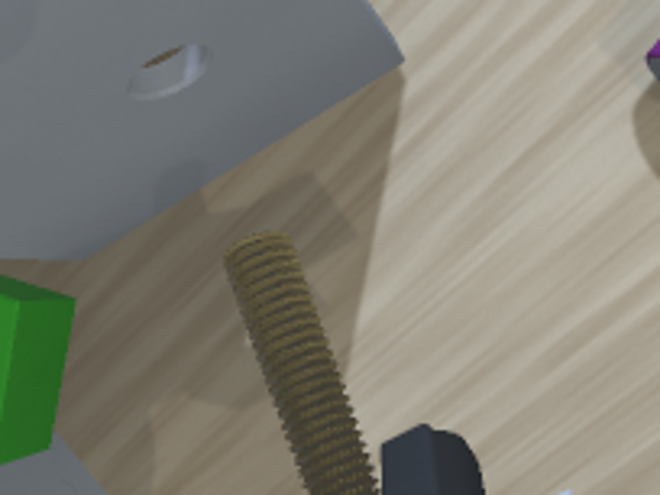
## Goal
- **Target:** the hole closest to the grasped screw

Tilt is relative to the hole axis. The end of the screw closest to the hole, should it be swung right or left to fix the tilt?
It should be swung left.

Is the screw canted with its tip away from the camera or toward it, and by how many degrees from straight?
Tip away from the camera, 11°
